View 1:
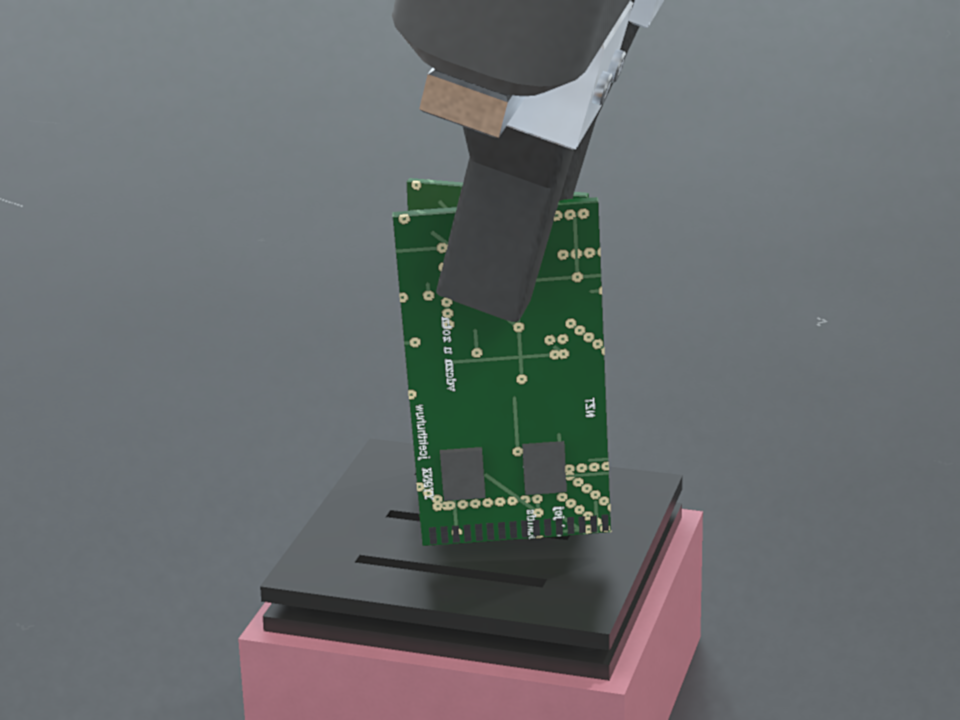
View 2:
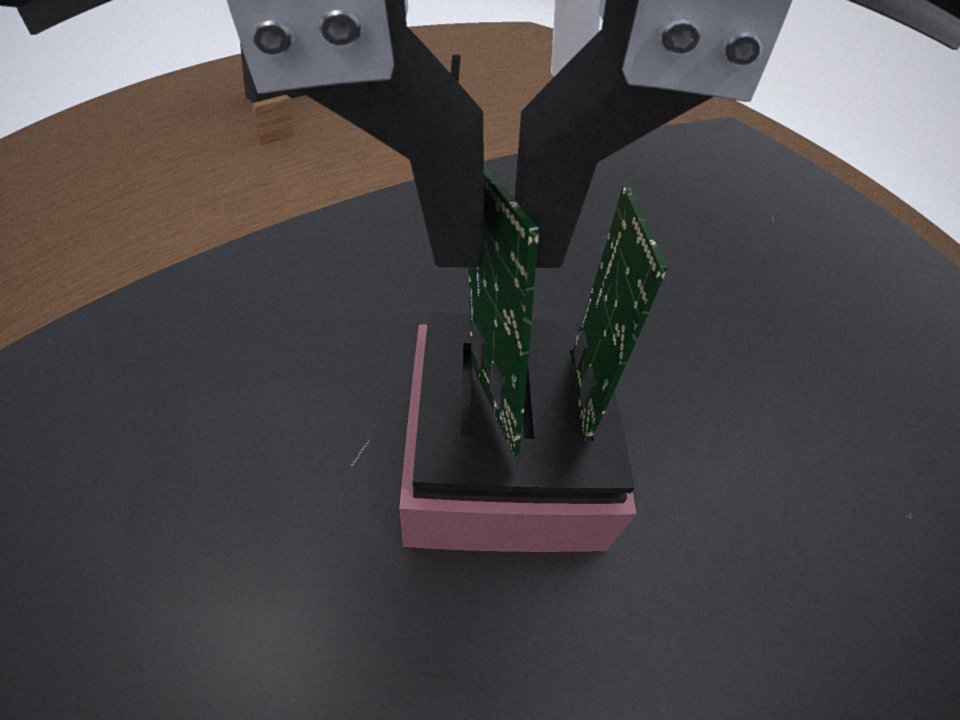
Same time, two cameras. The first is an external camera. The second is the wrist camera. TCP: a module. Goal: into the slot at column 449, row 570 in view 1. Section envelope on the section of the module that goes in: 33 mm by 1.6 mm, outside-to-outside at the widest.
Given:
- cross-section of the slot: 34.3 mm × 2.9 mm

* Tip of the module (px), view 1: [516, 537]
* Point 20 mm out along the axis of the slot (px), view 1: [446, 469]
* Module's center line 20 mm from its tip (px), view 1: [510, 441]
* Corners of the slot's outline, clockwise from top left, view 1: [359, 554], [547, 579], [542, 587], [354, 562]
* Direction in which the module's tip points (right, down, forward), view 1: [0.06, 0.86, 0.51]
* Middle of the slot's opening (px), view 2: [467, 385]
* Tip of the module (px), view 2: [493, 406]
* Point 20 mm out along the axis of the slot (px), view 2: [473, 336]
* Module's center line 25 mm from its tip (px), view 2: [494, 340]
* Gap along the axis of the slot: 4 mm
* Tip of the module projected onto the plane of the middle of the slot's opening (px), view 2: [492, 416]
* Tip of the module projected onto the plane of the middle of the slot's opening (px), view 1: [517, 558]
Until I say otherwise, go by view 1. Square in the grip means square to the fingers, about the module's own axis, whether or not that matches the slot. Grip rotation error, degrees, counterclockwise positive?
+19°
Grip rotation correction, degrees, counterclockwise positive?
-19°
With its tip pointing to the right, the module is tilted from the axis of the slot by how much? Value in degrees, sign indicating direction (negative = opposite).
2
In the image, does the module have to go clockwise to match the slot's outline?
Yes.
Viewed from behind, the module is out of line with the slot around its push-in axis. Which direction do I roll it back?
Clockwise
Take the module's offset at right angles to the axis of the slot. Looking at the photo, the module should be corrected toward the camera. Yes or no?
Yes
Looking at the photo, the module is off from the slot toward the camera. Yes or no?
No
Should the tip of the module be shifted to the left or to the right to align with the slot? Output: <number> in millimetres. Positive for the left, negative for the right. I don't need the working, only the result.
12
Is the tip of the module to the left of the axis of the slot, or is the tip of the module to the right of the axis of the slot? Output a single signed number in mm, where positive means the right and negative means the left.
12
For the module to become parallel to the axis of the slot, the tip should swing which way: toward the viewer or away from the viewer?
Toward
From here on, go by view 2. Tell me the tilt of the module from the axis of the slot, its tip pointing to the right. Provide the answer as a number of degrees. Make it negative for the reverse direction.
6
